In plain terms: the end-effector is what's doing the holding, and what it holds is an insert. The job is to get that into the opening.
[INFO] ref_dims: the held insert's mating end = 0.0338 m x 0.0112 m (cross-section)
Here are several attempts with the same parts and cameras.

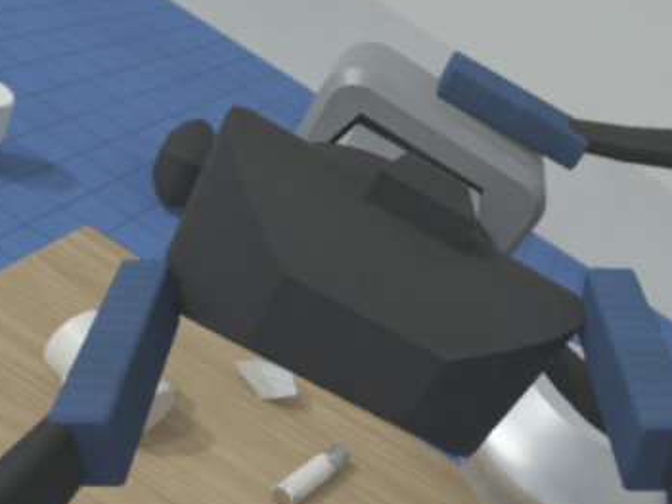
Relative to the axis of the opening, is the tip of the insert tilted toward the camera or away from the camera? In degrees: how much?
away, 1 degree
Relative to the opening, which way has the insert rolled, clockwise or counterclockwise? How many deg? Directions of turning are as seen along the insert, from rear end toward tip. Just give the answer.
counterclockwise, 3 degrees
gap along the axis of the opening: 1.9 mm

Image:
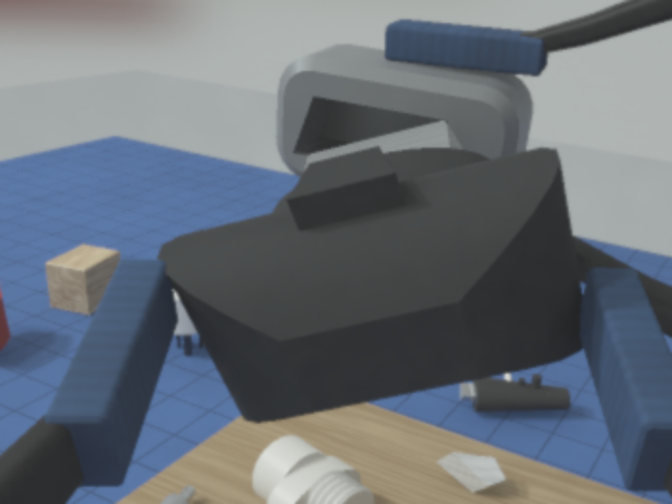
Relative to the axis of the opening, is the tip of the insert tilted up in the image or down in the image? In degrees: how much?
up, 11 degrees
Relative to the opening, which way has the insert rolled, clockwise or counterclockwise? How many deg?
counterclockwise, 20 degrees
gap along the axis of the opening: 7.9 mm

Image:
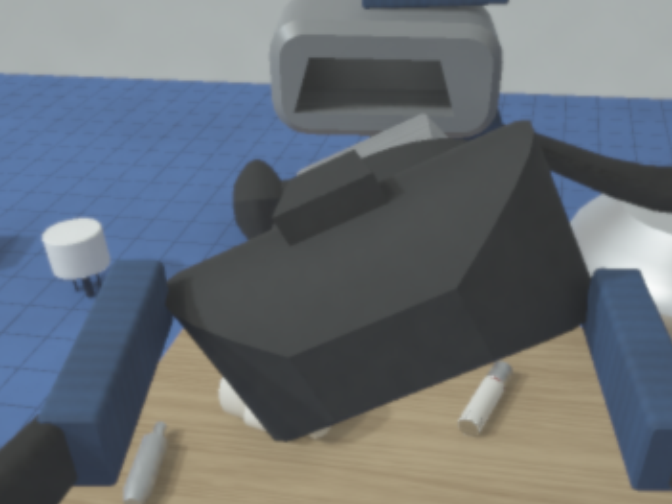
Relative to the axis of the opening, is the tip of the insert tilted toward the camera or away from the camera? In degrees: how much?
away, 1 degree
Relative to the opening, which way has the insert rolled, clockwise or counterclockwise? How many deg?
counterclockwise, 26 degrees
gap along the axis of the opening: 28.5 mm

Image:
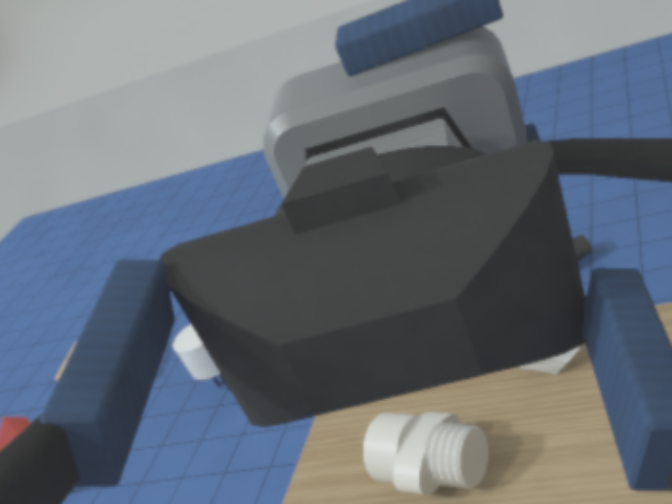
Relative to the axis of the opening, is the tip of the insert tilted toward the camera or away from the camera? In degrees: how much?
0 degrees
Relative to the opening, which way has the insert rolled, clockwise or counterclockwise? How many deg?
0 degrees
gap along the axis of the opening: 2.6 mm

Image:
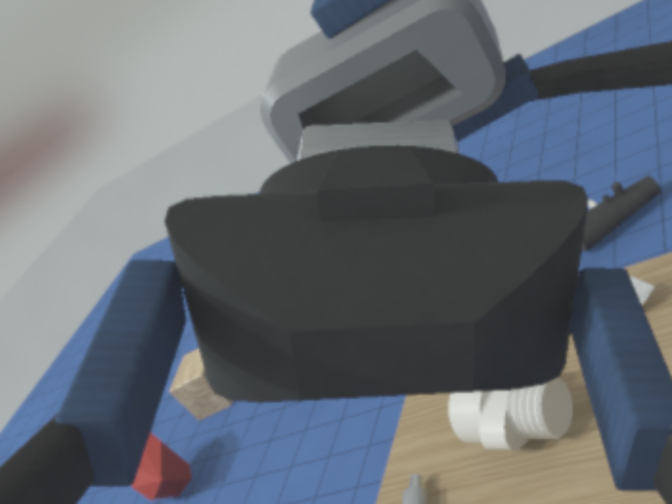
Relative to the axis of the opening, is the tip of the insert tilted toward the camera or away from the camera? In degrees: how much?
toward, 3 degrees
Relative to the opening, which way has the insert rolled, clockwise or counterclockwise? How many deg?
clockwise, 27 degrees
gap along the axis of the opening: 16.9 mm

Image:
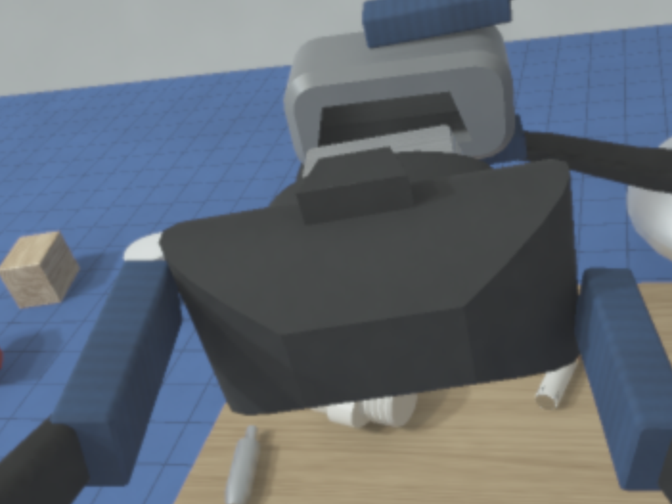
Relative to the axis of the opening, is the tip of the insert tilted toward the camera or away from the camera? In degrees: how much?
away, 4 degrees
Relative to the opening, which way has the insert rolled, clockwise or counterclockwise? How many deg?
counterclockwise, 3 degrees
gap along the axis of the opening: 25.8 mm

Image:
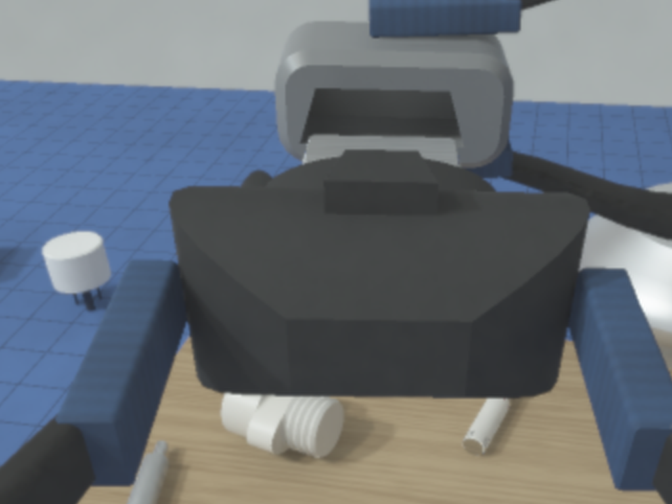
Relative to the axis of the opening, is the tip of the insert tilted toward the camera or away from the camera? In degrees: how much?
0 degrees
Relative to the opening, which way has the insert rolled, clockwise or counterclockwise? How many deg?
0 degrees
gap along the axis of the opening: 20.5 mm
